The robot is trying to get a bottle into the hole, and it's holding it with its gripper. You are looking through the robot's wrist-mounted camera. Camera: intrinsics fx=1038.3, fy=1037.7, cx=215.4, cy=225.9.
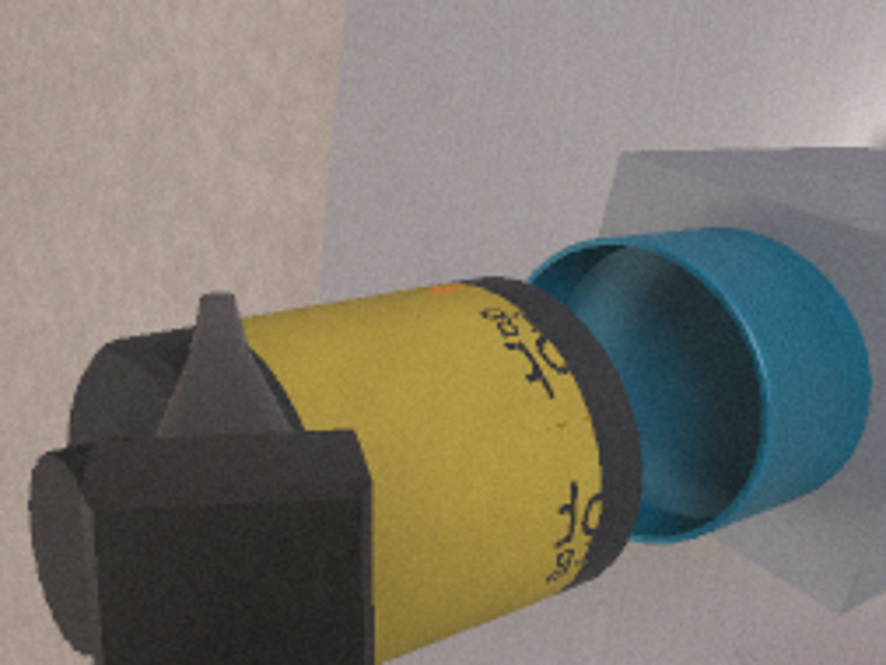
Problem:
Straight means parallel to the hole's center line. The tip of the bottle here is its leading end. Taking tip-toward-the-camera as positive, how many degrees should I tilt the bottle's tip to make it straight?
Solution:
-5 degrees
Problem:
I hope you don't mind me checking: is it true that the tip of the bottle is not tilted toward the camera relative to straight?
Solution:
No
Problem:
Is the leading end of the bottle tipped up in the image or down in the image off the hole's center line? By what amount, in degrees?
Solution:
up, 1 degree
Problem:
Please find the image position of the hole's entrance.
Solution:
(618, 389)
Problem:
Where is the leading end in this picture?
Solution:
(517, 428)
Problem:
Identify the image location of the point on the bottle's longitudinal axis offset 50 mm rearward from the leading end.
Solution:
(305, 486)
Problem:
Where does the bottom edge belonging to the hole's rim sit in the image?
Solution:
(665, 536)
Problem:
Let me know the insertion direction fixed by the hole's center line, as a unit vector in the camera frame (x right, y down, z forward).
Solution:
[0.83, -0.05, 0.56]
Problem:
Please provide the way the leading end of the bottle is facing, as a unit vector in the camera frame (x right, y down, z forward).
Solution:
[0.86, -0.10, 0.50]
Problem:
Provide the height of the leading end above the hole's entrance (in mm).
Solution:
34 mm
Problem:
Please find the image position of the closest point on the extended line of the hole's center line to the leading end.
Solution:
(512, 413)
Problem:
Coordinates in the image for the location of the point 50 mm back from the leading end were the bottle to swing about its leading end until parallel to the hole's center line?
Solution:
(316, 477)
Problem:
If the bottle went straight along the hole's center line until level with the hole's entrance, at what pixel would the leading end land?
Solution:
(623, 402)
